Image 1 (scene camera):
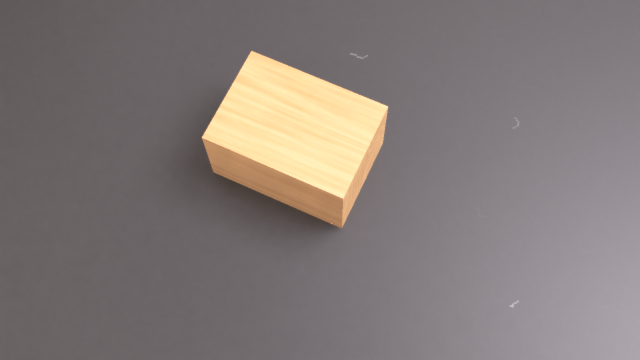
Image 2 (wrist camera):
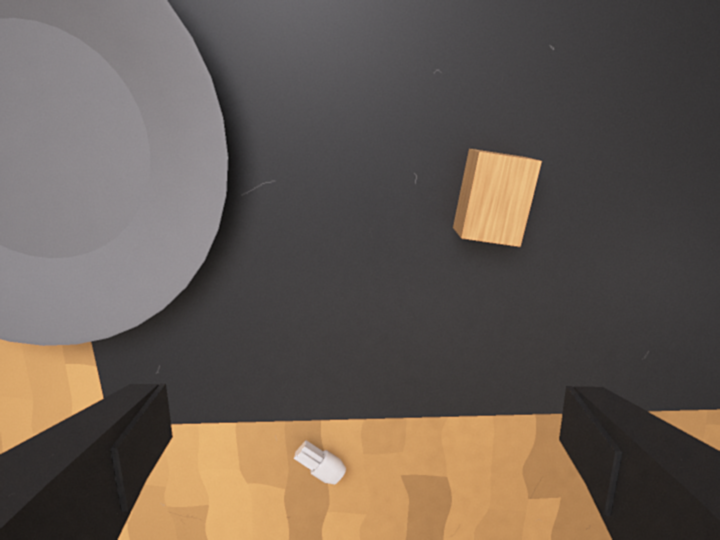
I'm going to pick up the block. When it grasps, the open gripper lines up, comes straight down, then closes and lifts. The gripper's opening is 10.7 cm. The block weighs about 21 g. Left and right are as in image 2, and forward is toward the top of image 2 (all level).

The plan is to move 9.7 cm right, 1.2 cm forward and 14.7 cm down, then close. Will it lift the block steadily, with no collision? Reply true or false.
false
